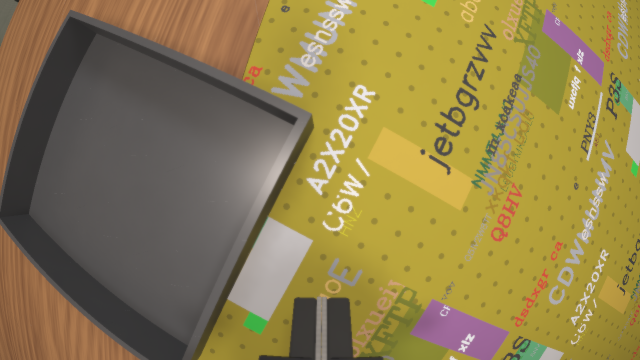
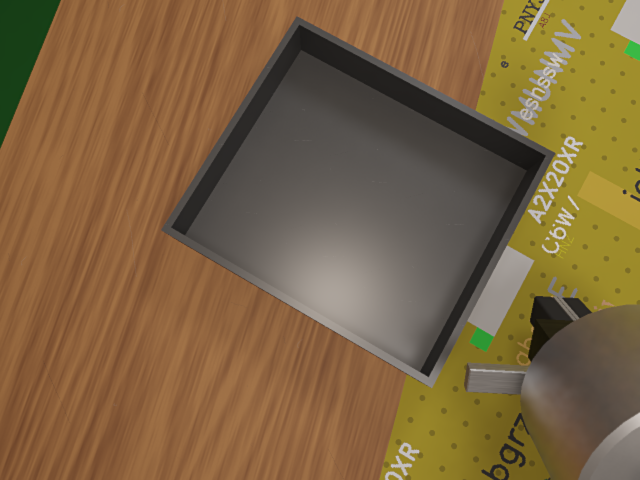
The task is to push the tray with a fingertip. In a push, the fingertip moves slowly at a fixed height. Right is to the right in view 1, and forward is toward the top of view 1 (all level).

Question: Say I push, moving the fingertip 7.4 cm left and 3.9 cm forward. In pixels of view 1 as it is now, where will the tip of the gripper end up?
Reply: (171, 223)

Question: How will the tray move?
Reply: It slides along with almost no turn.

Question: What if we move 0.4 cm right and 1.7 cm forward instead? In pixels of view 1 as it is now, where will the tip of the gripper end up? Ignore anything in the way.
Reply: (330, 274)

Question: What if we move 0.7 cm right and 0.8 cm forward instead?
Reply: (337, 290)
